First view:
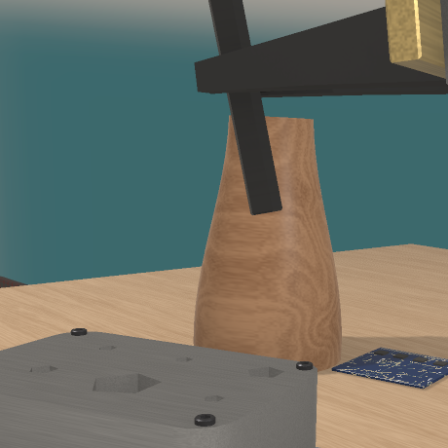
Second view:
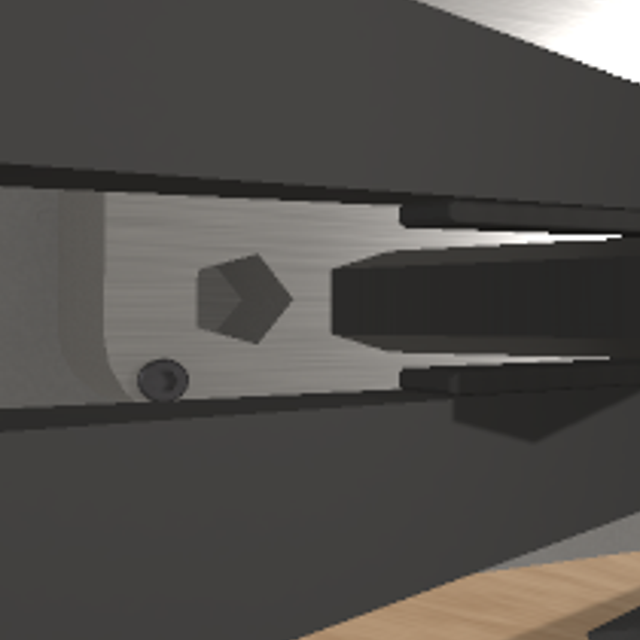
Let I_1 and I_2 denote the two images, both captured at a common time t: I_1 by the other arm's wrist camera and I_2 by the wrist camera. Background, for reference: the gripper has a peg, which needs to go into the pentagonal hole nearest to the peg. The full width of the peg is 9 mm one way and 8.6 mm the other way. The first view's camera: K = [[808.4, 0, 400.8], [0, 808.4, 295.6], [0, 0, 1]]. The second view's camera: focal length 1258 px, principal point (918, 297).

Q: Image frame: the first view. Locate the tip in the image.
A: (265, 213)
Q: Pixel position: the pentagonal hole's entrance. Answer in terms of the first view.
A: (265, 372)
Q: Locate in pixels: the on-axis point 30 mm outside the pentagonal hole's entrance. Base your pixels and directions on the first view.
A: (266, 267)
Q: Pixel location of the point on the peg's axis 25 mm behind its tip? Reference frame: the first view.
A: (247, 121)
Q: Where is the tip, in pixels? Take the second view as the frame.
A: (370, 301)
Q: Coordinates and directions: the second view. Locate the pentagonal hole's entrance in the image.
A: (241, 299)
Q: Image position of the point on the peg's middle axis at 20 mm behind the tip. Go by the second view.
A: (509, 299)
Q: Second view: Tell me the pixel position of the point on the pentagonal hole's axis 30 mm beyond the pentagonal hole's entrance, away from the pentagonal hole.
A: (316, 299)
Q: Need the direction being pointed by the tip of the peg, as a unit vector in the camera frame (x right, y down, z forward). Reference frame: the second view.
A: [-0.81, 0.01, 0.59]
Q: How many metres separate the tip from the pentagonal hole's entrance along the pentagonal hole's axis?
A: 0.0449 m
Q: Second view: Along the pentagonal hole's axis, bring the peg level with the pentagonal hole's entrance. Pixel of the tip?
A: (246, 301)
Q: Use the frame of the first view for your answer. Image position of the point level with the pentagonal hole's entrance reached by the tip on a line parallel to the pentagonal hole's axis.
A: (263, 371)
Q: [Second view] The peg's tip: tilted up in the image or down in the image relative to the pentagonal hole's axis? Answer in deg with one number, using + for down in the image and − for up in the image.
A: 1
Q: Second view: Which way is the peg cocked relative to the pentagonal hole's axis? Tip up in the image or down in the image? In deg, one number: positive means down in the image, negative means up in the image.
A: 1
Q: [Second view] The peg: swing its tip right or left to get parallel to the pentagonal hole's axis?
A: right
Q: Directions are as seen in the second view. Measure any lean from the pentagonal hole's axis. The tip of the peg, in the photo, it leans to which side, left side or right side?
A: left
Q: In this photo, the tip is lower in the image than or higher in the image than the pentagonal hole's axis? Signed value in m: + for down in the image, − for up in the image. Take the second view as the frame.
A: 0.0002
